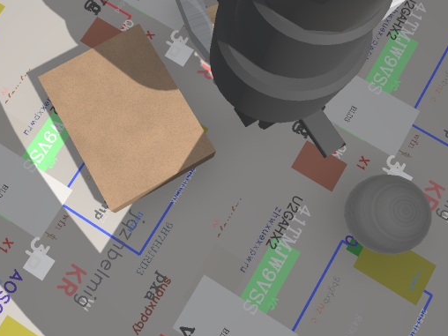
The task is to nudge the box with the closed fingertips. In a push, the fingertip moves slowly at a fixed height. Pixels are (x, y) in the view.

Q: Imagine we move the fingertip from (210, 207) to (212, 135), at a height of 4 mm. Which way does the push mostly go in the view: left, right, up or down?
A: up

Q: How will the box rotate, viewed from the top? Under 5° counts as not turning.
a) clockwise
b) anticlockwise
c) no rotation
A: b
